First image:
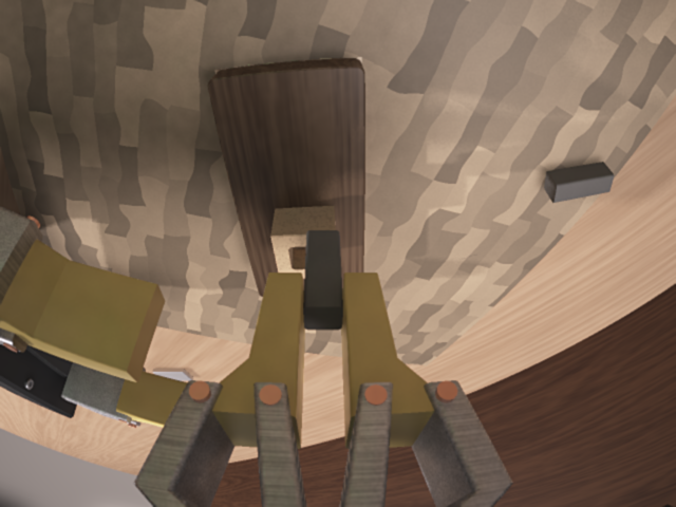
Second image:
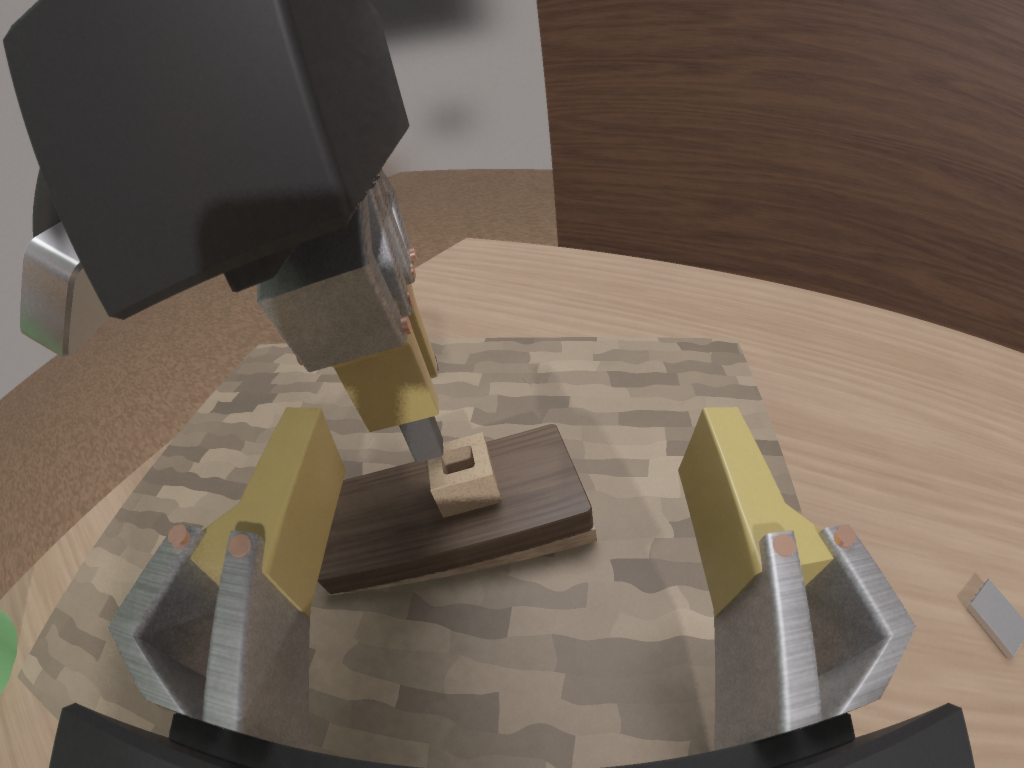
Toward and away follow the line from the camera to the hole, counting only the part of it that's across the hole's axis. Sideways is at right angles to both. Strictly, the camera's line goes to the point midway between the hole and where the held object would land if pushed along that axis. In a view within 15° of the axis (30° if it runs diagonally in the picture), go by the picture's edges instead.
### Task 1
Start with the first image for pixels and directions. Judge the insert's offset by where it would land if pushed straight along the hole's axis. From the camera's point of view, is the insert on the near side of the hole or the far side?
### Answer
The near side.

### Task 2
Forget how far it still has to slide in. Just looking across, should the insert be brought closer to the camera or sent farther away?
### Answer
farther away

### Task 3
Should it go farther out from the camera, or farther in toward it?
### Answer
Farther out from the camera, 10.2 mm.

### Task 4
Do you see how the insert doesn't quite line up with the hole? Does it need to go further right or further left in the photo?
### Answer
It needs to go further left.

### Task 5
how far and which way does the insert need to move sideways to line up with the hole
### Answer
6.0 mm left

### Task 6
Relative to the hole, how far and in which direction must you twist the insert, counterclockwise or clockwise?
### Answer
Twist it 3° counterclockwise.

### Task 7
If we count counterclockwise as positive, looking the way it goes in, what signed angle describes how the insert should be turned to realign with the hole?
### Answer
3°
